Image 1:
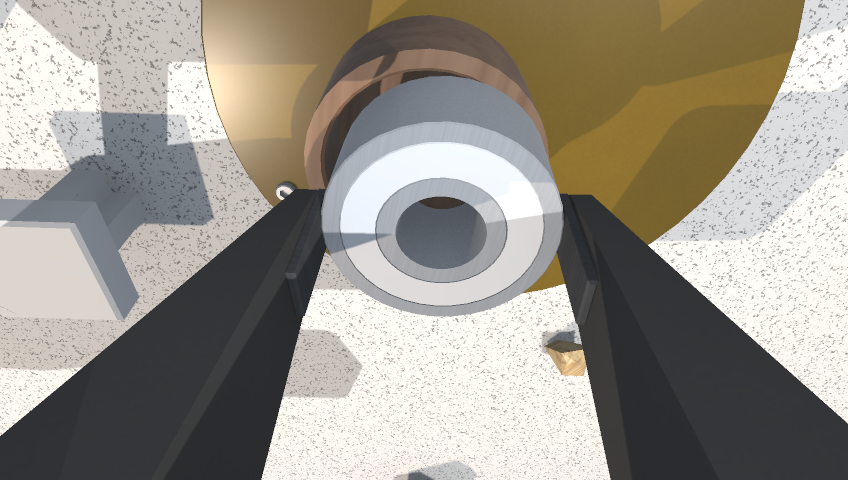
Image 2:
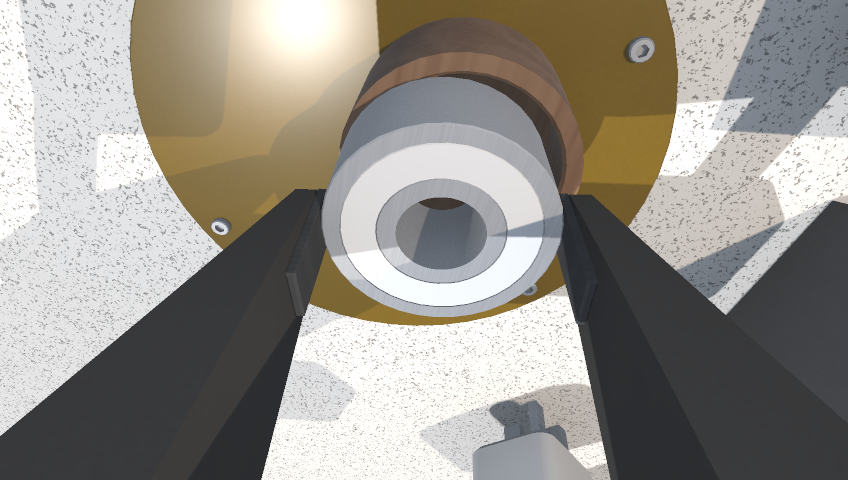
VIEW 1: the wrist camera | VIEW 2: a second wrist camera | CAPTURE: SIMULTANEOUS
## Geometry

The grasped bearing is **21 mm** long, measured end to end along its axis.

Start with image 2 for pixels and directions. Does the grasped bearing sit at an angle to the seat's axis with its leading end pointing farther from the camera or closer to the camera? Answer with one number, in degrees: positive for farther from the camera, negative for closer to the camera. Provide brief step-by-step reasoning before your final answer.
If it were straight, the grasped bearing would be seen about 31° from end-on
It's seen about 31° from end-on
Its rear end leans 31 - 31 = 0°
So: 0
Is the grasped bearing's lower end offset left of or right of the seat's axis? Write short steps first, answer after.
Leading end at (442, 178), seat at (458, 175)
Gap along the axis ≈ 1.4 mm
Pushed straight in, it lands at (442, 174)
Its miss has a component of 16.2 px left
Scale that way ≈ 4.42 px/mm
Offset = 16.2 / 4.42 = 3.7 mm
So: left
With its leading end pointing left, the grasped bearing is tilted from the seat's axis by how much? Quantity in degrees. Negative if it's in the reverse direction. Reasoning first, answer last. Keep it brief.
Leading end at (442, 178)
20 mm back along its center line: (441, 232)
If it were straight, that would be at (437, 232)
The difference has a component of 3.4 px right
At about 5.22 px/mm, that's 3.4 / 5.22 = 0.7 mm
Its rear end leans asin(0.7 / 20) = 2° that way, so its leading end points left
So: 2
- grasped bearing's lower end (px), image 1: (442, 177)
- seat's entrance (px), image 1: (426, 173)
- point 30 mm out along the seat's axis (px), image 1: (424, 259)
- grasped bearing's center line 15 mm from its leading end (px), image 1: (441, 216)
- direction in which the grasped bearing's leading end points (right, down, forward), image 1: [0.04, -0.62, 0.78]
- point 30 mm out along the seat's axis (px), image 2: (455, 262)
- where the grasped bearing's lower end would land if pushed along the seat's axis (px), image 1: (442, 174)
